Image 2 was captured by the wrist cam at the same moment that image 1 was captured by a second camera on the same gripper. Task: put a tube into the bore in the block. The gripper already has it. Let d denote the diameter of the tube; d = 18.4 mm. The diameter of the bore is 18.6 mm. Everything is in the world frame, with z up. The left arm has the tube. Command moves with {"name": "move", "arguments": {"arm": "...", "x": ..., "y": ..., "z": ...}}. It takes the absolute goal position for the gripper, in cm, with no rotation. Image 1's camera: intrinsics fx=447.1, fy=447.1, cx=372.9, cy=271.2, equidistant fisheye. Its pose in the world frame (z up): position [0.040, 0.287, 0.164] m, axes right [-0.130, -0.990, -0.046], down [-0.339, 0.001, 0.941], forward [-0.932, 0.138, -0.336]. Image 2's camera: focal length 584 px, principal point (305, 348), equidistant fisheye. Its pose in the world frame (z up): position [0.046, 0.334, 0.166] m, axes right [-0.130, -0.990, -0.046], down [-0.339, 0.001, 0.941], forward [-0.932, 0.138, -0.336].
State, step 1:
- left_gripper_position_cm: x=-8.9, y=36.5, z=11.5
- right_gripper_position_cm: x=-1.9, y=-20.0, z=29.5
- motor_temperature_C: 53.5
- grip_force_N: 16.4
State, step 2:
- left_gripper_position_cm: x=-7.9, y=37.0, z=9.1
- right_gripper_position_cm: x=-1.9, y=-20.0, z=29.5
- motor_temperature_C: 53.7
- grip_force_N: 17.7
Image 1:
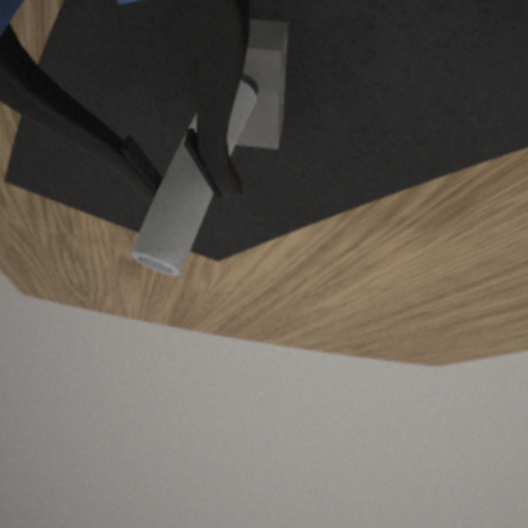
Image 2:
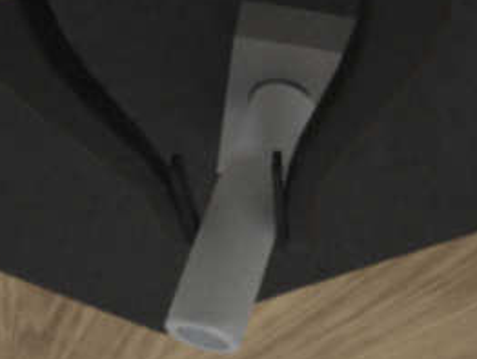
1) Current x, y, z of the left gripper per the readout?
x=-7.9, y=37.0, z=9.1
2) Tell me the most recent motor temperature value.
53.7 C
